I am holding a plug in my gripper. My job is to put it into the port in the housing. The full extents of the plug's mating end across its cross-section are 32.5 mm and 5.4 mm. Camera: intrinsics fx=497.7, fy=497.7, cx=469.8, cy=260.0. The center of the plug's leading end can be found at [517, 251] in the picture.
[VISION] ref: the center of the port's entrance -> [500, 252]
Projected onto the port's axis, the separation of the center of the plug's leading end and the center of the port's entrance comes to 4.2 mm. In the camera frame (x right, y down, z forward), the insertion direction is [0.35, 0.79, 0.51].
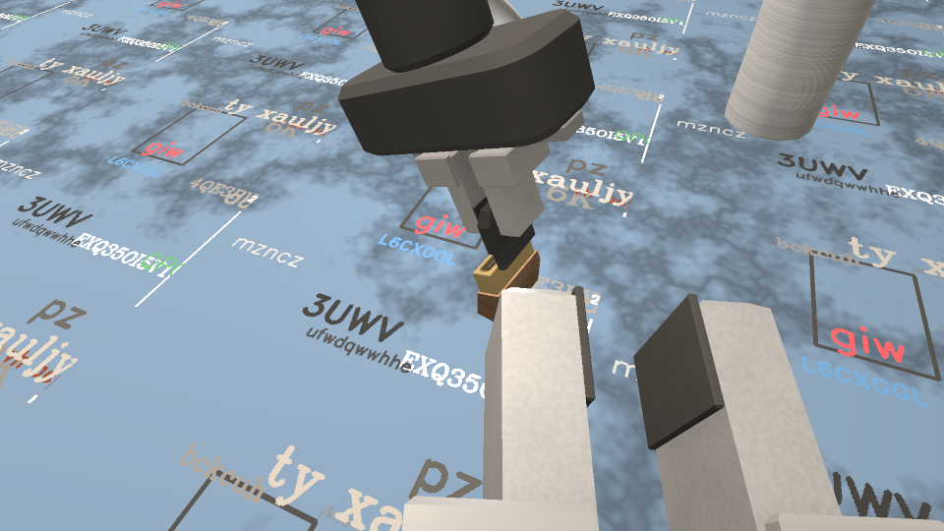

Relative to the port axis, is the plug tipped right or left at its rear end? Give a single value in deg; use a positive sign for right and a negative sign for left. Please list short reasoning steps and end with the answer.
Leading end at [517, 251]
10 mm back along its center line: [512, 236]
If it were straight, that would be at [511, 235]
The difference has a component of 0.1 px right
At about 1.93 px/mm, that's 0.1 / 1.93 = 0.1 mm
Its rear end leans asin(0.1 / 10) = 1° that way, so its leading end points left
Final answer: 1
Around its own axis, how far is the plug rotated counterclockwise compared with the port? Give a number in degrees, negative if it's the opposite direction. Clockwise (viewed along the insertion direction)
0
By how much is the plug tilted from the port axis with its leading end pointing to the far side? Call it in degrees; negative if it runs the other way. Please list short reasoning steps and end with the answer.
Leading end at [517, 251]
10 mm back along its center line: [512, 236]
If it were straight, that would be at [511, 235]
The difference has a component of 0.5 px to the near side
At about 0.95 px/mm, that's 0.5 / 0.95 = 0.5 mm
Its rear end leans asin(0.5 / 10) = 3° that way, so its leading end points to the far side
Final answer: 3
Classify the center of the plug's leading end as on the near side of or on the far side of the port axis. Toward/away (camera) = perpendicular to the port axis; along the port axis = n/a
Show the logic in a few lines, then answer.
Leading end at [517, 251], port at [500, 252]
Gap along the axis ≈ 4.2 mm
Pushed straight in, it lands at [519, 257]
Its miss has a component of 11.3 px to the near side
Scale that way ≈ 0.96 px/mm
Offset = 11.3 / 0.96 = 11.8 mm
Final answer: Near side
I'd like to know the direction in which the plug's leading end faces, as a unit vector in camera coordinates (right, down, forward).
[0.33, 0.77, 0.55]
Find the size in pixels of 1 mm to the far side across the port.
0.9
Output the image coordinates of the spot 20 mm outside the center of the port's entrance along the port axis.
[488, 222]
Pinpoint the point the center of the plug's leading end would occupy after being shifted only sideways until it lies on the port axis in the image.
[498, 246]
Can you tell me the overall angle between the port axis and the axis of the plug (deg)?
3
